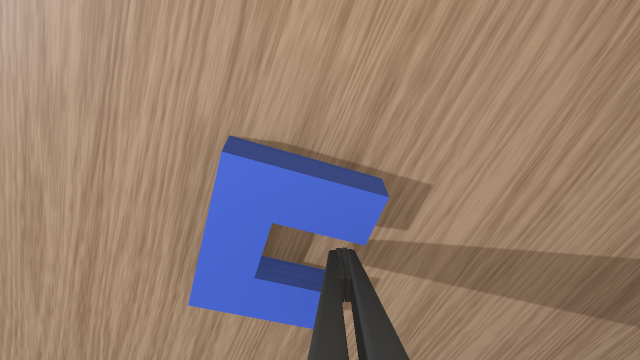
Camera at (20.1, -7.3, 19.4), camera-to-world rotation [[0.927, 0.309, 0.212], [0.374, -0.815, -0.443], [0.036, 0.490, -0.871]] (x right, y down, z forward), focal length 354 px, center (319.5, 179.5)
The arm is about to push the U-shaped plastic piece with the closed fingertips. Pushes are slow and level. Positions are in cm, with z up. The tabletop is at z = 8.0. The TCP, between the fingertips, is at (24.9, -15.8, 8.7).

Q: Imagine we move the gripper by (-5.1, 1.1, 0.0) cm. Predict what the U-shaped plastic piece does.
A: It slides, and turns counterclockwise by about 20° (seen from above).

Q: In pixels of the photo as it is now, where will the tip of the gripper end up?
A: (223, 199)

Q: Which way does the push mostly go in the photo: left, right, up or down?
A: left

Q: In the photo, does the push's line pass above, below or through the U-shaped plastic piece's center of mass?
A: Above it

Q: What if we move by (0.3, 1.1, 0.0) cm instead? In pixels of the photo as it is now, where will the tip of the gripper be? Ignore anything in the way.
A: (359, 240)

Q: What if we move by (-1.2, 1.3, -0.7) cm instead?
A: (324, 214)
